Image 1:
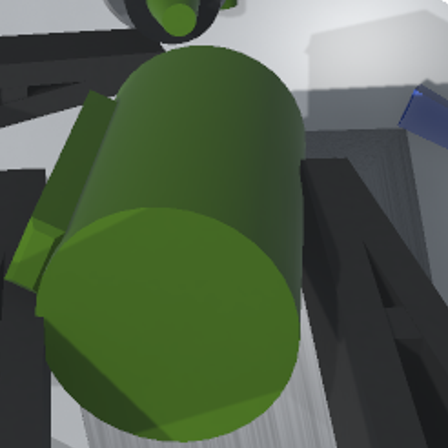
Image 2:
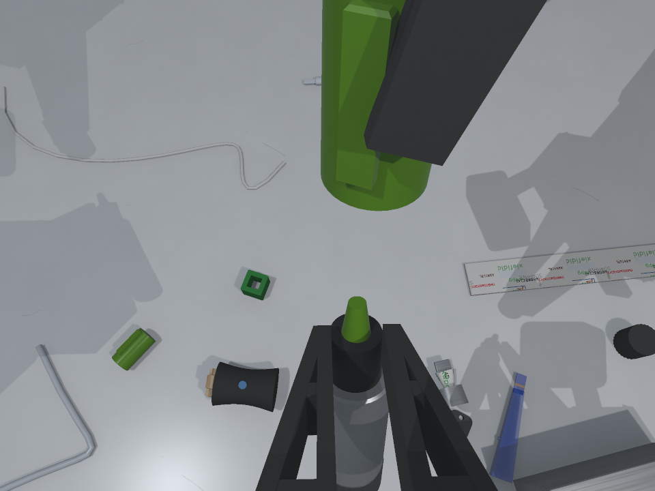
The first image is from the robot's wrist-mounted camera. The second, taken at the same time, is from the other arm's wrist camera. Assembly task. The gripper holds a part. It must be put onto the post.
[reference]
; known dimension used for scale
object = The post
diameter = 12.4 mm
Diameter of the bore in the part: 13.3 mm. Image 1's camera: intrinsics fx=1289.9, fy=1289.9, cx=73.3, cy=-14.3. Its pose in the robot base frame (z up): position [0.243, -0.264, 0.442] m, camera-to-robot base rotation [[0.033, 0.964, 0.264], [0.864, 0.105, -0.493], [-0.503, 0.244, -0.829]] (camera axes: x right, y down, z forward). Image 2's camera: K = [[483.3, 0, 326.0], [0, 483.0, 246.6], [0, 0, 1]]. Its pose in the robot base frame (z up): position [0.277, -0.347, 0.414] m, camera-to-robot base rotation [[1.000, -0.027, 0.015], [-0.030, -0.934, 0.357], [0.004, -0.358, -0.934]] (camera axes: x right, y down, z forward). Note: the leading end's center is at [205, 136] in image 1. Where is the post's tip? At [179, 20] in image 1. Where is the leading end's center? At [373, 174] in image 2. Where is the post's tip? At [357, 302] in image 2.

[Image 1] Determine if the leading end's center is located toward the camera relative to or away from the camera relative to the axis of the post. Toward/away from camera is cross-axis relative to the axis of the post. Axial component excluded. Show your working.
Image 1: leading end at [205, 136], post at [179, 20]
Image 2: leading end at [373, 174], post at [357, 302]
Let g be the gap along the axis, d the offset away from image 1's camera, and s the offset to the right in image 1
s ≈ -0.5 mm
In image 1 it looks 10.5 mm out along the axis: 0.3 g + 0.95 d + 0.01 s = 10.5
In image 2 it looks 20.7 mm out along the axis: 0.7 g + 0.24 d + 0.67 s = 20.7
Solving: g = 29.4 mm, d = 1.8 mm
So: Away

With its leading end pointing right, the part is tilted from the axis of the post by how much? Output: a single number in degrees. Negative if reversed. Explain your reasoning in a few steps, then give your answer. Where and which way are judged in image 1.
Leading end at [205, 136]
30 mm back along its center line: [167, 317]
If it were straight, that would be at [252, 309]
The difference has a component of 84.2 px left
At about 15.22 px/mm, that's 84.2 / 15.22 = 5.5 mm
Its back end leans asin(5.5 / 30) = 11° that way, so its leading end points right
So: 11

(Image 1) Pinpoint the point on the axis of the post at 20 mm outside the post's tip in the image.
[196, 81]

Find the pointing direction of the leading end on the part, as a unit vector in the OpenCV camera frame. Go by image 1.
[0.18, -0.29, 0.94]

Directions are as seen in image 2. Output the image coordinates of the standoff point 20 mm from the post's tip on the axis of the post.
[360, 221]

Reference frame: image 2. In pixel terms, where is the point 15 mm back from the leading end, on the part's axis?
[383, 91]

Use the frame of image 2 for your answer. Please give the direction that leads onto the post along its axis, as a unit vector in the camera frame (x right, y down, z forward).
[0.01, 0.78, 0.63]

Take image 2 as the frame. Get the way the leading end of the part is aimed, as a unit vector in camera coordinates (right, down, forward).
[-0.02, 0.65, 0.76]

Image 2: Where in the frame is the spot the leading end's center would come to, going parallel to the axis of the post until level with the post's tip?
[366, 302]

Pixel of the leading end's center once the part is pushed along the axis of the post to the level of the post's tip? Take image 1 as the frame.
[178, 36]

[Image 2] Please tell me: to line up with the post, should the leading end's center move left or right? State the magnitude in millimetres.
1.8 mm left
